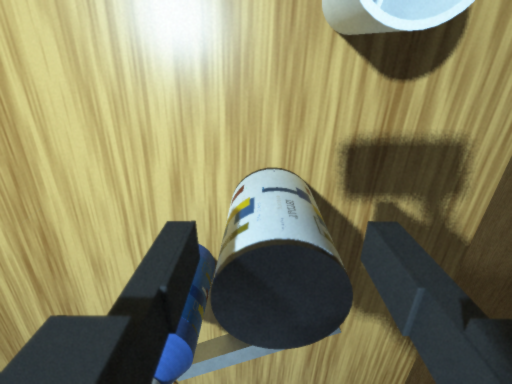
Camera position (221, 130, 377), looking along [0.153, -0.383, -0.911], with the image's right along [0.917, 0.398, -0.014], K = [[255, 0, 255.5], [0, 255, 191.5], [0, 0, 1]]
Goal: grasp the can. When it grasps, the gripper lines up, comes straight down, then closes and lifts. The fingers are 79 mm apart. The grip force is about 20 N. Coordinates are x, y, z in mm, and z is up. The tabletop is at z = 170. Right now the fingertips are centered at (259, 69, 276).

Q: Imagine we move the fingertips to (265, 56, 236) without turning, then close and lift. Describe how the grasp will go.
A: It's held firmly, and lifts cleanly.

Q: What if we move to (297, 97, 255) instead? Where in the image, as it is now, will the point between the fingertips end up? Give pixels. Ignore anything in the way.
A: (366, 201)

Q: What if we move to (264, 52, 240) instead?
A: (272, 230)
